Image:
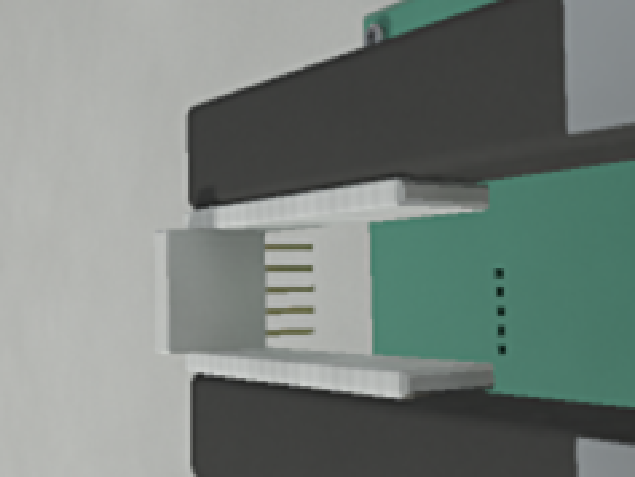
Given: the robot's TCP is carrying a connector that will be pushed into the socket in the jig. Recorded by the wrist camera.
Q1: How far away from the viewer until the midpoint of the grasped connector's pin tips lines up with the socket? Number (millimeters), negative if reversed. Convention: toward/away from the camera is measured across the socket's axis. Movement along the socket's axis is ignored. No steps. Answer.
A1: -4
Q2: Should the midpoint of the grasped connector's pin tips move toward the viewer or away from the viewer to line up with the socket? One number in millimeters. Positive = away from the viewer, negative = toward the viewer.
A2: -4
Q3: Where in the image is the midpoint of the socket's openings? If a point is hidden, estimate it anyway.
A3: (500, 311)
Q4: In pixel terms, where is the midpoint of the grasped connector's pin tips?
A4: (312, 289)
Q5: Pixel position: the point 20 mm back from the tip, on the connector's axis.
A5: (165, 291)
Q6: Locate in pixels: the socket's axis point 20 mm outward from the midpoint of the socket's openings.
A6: (382, 315)
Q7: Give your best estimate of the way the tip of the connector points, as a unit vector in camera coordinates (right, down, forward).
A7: [0.84, 0.01, 0.54]
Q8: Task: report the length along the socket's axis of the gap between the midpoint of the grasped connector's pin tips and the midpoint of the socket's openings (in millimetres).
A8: 27 mm
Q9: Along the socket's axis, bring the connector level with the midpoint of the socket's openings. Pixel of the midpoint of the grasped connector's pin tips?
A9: (475, 286)
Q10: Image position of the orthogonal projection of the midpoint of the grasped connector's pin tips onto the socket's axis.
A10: (334, 316)
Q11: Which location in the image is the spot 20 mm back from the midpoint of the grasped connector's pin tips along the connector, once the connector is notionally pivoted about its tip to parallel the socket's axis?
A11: (165, 291)
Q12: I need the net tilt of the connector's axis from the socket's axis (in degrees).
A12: 0°
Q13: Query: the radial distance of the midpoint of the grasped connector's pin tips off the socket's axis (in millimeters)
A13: 6 mm
